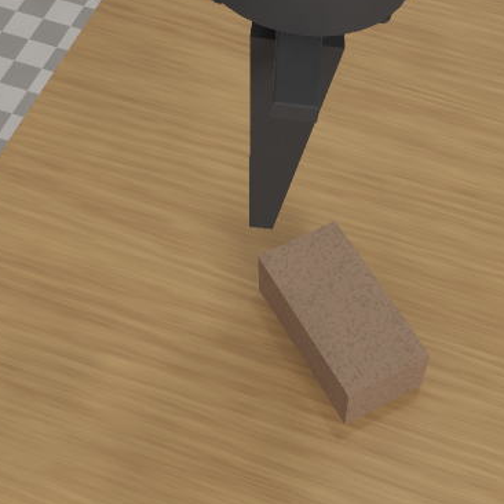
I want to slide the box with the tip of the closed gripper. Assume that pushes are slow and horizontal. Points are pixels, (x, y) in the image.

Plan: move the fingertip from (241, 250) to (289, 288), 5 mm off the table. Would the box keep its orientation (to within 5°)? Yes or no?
Yes
